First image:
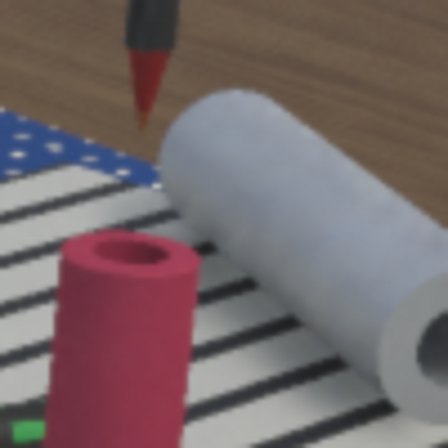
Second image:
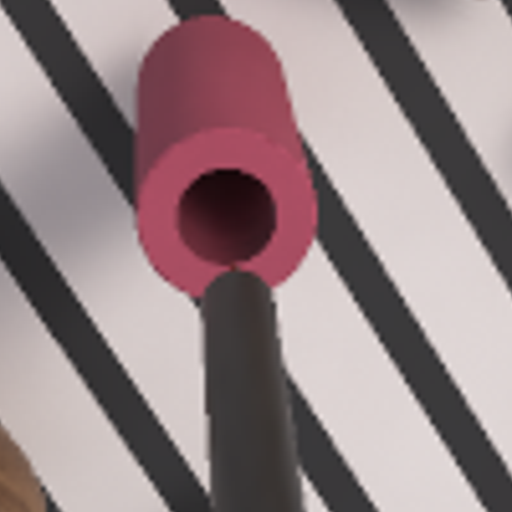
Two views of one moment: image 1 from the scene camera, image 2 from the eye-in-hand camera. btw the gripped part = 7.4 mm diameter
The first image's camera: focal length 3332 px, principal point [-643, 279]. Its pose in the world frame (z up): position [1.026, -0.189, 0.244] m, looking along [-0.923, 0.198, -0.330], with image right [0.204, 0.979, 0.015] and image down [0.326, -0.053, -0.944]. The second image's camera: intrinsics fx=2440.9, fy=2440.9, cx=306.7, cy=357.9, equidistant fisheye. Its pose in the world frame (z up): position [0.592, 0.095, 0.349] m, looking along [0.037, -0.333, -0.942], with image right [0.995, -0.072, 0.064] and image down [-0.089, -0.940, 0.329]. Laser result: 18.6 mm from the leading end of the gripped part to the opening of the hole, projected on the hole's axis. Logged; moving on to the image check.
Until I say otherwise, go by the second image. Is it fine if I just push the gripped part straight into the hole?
Yes. It's lined up and straight, so guide it straight in.
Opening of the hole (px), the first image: [130, 252]
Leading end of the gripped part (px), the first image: [141, 131]
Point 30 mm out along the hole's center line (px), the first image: [149, 55]
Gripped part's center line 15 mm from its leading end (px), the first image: [151, 31]
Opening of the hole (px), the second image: [226, 217]
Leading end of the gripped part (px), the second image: [233, 267]
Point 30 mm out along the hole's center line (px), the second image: [236, 299]
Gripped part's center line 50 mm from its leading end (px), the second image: [251, 440]
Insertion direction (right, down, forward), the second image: [-0.06, -0.33, 0.94]
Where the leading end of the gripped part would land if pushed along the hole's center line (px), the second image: [227, 218]
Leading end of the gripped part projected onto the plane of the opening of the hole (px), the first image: [129, 252]
